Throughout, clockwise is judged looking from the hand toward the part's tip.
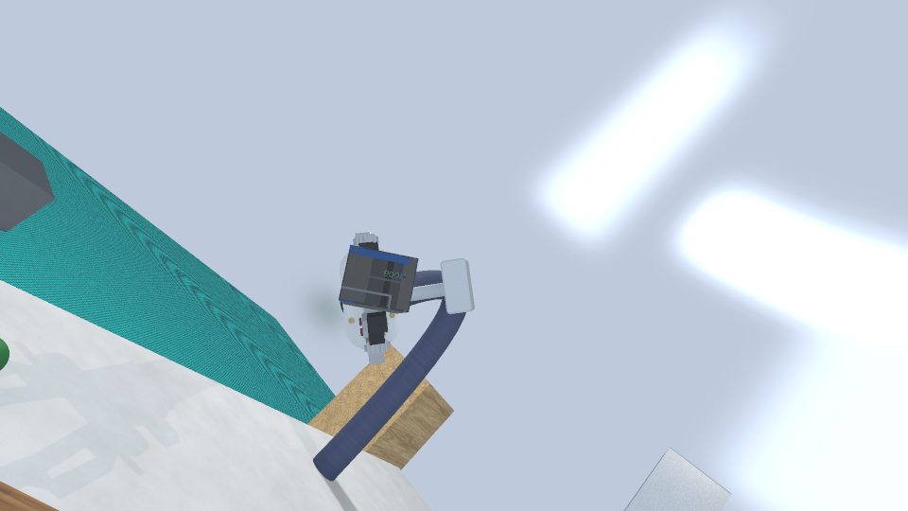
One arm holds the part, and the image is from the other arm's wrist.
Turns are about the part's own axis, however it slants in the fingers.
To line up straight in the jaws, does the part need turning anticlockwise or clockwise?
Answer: clockwise
